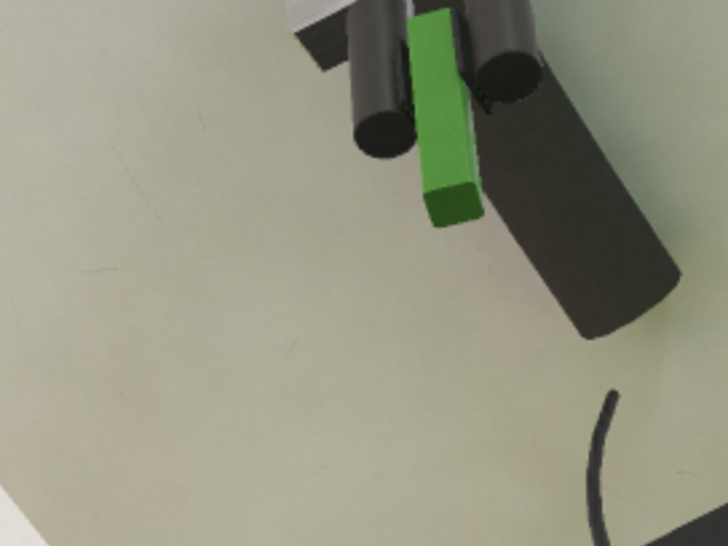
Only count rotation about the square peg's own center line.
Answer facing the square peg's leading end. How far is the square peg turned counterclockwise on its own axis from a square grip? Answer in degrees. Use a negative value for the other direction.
-14
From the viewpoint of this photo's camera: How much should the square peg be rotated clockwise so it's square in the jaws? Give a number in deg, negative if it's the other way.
-14
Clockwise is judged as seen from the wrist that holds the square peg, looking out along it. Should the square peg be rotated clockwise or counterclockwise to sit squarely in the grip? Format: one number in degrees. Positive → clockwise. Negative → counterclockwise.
14
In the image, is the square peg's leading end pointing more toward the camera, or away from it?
Toward
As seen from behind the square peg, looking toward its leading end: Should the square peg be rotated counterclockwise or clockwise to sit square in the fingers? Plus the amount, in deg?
Clockwise, 14°
